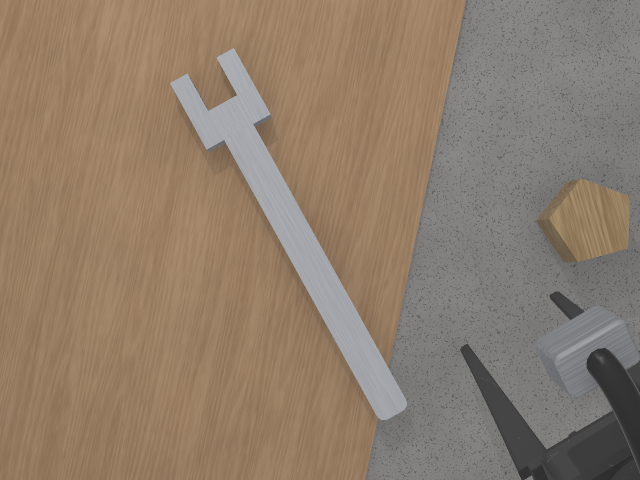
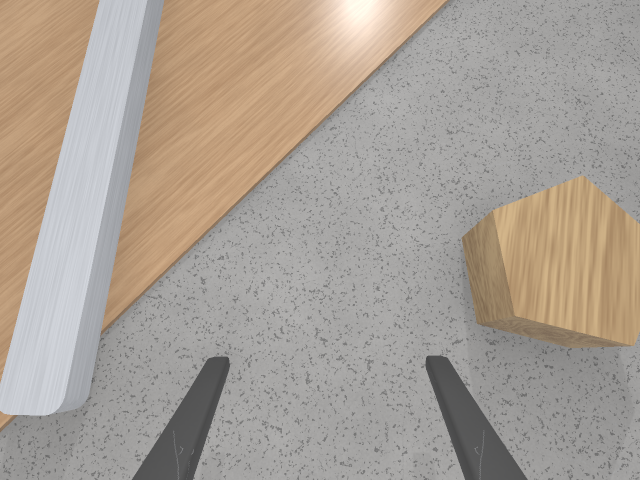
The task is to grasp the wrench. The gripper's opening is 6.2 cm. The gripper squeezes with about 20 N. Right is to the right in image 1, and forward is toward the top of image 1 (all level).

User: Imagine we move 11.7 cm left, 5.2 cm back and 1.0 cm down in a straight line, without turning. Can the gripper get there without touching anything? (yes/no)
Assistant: no
